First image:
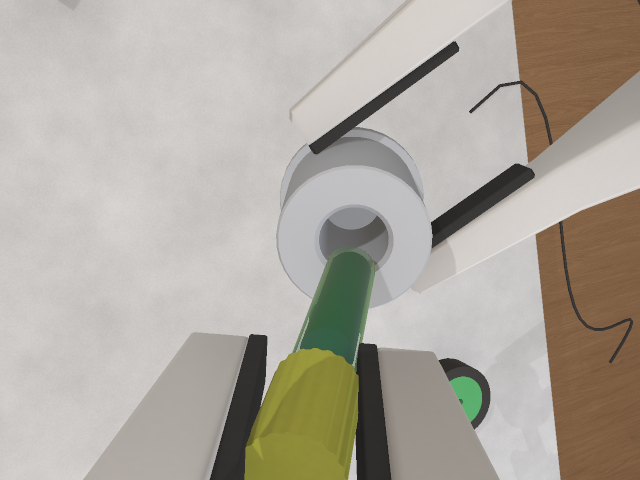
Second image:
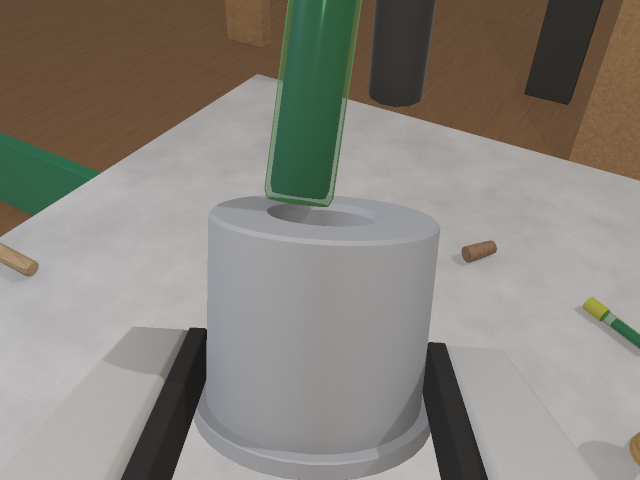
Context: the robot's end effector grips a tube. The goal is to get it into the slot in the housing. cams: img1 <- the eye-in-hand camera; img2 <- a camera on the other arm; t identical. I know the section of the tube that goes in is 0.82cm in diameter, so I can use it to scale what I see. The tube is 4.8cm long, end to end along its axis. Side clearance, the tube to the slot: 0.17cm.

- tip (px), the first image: (351, 267)
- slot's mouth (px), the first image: (353, 242)
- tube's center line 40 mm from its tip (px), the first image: (308, 419)
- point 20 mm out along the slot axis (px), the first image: (357, 297)
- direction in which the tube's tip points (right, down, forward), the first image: [0.16, -0.36, 0.92]
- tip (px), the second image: (297, 201)
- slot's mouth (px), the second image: (324, 213)
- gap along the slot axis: 1 mm
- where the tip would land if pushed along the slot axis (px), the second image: (297, 207)
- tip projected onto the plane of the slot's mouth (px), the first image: (351, 265)

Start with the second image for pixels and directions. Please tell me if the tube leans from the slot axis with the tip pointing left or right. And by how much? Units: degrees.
left, 5°

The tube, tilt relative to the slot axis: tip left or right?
left

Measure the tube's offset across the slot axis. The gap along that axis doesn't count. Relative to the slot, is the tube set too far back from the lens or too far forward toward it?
Too far back from the lens, 3 mm.

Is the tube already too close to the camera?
No

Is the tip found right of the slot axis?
no

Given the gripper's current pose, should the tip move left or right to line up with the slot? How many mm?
right, 3 mm

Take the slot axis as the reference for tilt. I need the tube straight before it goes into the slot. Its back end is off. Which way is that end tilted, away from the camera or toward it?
Away from the camera.

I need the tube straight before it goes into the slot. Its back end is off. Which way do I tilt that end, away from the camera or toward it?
Toward the camera.

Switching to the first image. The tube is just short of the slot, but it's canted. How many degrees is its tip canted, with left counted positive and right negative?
-7°

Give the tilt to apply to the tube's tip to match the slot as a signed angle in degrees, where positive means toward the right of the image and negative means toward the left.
-7°
